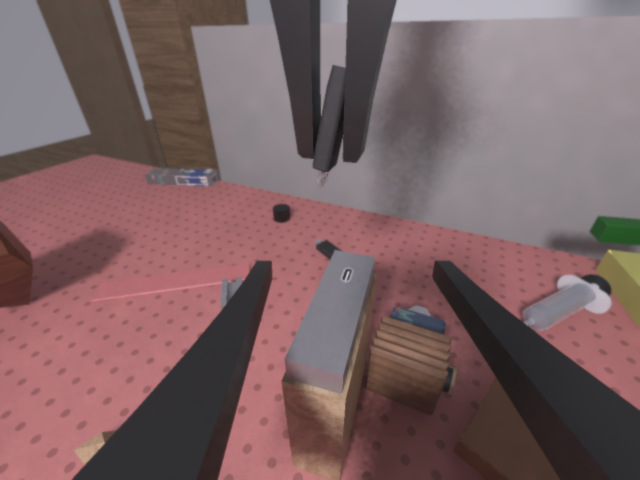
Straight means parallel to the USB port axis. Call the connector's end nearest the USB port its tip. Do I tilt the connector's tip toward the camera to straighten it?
No.
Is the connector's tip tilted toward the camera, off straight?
Yes.
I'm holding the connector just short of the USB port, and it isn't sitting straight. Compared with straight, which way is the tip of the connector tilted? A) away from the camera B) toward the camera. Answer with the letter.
B
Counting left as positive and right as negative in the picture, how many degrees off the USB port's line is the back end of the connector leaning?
-11.1°
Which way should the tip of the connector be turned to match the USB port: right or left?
Right
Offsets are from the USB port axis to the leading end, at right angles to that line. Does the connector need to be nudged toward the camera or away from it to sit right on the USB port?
Toward it
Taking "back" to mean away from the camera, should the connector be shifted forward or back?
forward
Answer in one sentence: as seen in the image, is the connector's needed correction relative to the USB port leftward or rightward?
Its needed correction is rightward.
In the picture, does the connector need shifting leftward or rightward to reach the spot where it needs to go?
It needs shifting rightward.
